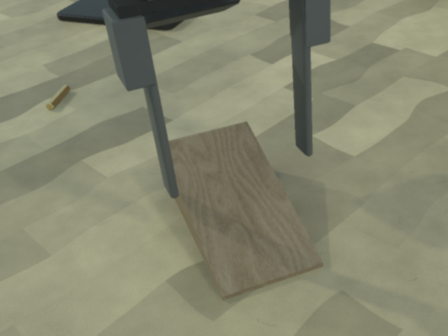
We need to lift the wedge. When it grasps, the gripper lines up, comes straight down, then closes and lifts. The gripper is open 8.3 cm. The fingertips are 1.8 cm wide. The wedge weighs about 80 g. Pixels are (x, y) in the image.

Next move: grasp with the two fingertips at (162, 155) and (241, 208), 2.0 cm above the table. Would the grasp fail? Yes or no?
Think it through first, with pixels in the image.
Way in: clear.
The fingers overlap it by 1.5 cm from their tips.
They meet a corner or a slope.
That's too steep for friction to hold.
Answer: Yes
